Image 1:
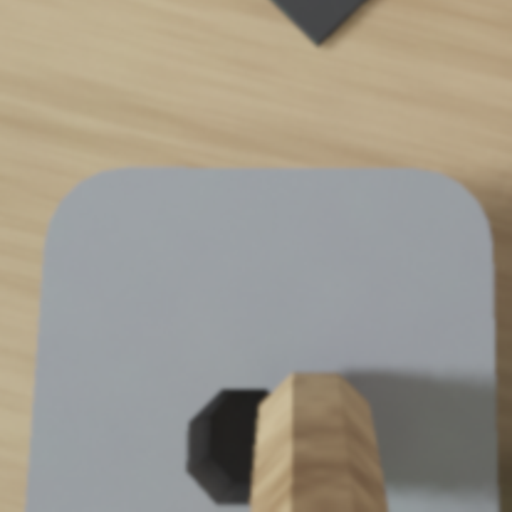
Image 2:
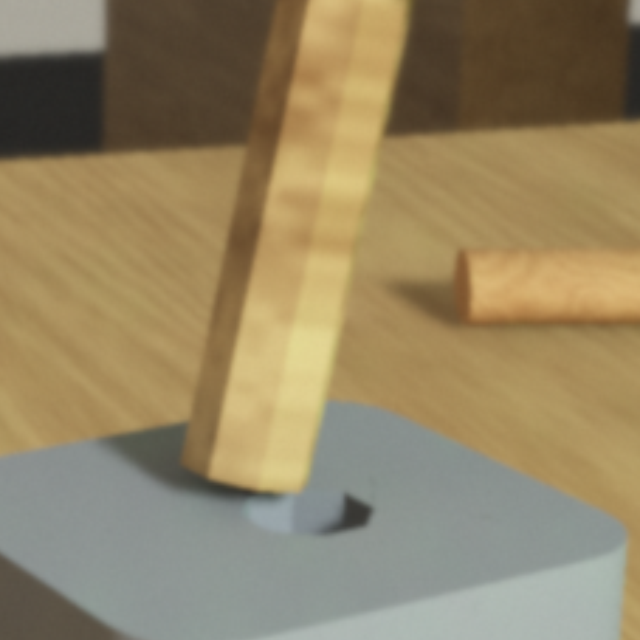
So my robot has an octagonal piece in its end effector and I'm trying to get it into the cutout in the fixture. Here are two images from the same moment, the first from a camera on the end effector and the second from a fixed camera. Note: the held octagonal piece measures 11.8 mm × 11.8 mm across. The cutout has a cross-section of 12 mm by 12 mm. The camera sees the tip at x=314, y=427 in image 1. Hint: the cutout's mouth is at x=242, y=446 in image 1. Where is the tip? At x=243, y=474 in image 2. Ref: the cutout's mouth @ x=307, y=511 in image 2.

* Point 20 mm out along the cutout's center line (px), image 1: x=230, y=457
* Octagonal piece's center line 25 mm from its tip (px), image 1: x=318, y=505
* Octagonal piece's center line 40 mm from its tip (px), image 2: x=332, y=61
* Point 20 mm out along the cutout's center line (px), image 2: x=314, y=307
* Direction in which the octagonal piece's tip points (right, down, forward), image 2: [-0.20, 0.96, 0.20]
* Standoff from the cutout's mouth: 2 mm
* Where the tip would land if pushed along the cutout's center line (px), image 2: x=243, y=489
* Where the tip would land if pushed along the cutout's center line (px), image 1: x=314, y=426

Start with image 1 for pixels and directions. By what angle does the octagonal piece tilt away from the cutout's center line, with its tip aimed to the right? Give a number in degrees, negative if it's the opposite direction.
-1.3

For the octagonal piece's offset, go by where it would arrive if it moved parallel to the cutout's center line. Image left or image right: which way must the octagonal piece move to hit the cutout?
Image left

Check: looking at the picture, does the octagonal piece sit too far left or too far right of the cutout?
Too far right

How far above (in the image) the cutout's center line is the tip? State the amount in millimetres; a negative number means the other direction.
2

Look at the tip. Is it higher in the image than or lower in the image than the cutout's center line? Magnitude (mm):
Higher, 2 mm

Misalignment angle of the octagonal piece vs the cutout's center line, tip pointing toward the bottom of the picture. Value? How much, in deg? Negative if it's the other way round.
-13.5

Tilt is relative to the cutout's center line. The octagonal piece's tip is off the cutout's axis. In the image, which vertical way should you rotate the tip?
Down
